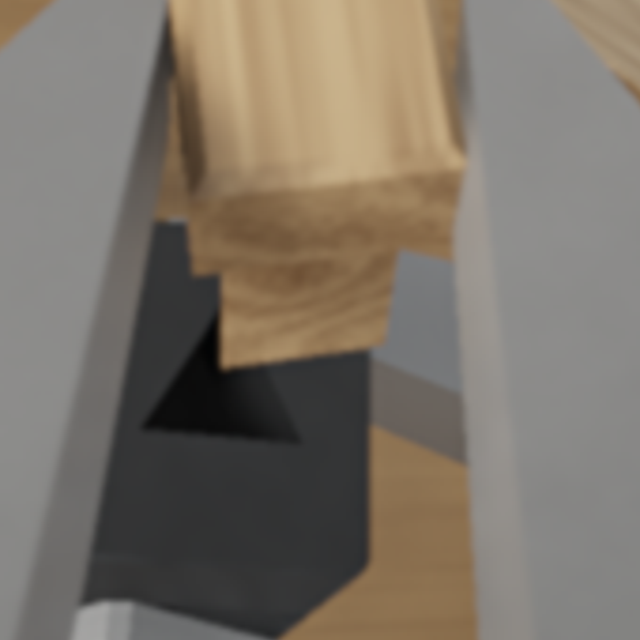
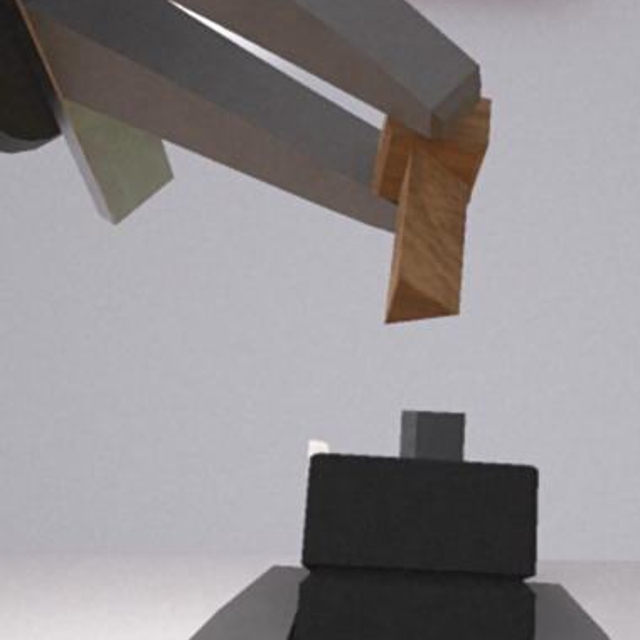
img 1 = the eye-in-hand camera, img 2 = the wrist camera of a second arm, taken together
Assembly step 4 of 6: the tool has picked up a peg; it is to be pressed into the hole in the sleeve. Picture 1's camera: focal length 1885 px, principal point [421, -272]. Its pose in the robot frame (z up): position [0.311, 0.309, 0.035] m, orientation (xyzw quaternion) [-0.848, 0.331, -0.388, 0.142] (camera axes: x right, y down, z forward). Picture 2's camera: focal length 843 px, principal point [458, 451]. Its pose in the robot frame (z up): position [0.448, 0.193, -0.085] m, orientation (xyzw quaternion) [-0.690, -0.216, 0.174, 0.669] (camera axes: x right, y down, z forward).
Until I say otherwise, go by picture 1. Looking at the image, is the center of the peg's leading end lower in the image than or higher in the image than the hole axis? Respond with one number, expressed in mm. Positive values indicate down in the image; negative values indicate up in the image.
2.2
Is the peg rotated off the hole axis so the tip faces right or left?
Right
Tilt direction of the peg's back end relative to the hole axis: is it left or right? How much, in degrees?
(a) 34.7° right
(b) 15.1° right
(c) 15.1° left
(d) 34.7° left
c
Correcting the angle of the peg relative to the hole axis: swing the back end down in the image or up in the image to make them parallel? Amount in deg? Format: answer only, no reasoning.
Down, 2.0°
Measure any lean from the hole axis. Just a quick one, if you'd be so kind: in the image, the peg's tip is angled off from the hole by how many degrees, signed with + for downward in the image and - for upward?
+2.0°
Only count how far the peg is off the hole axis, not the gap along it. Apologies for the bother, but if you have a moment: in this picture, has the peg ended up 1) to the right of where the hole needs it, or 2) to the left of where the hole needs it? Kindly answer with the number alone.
2
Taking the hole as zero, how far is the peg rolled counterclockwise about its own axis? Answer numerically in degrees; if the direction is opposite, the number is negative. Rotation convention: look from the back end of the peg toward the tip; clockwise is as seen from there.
8.2
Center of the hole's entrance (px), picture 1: [224, 388]
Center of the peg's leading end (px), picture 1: [298, 312]
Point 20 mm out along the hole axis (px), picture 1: [298, 295]
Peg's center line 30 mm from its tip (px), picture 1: [311, 91]
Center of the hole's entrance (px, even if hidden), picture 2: [421, 477]
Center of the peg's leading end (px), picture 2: [413, 307]
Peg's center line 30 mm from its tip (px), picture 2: [430, 142]
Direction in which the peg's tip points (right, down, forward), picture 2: [-0.06, 0.89, -0.46]
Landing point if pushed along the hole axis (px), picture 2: [403, 477]
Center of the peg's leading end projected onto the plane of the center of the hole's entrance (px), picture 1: [213, 416]
